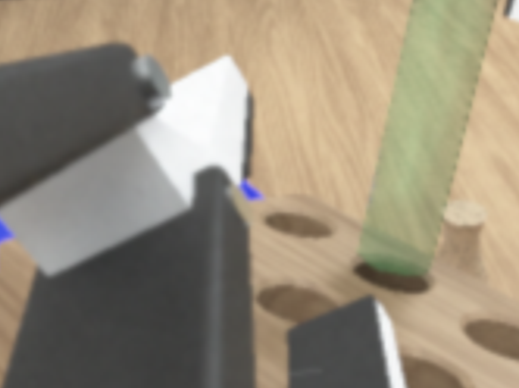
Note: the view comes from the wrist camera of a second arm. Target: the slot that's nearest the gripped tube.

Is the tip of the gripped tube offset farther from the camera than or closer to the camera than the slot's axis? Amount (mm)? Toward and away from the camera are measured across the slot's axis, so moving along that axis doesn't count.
Hard to tell from this view: probably between 12 mm closer and 1 mm farther. A closer look or another angle would help.
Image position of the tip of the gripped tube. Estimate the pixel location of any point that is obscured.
(393, 261)
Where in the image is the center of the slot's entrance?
(392, 272)
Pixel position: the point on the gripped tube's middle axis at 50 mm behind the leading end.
(425, 124)
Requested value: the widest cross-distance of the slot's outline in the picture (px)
78 px
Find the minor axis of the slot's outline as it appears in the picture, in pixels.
30 px
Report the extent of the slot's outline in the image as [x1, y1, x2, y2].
[354, 255, 430, 291]
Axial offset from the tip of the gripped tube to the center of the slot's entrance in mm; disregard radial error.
5 mm
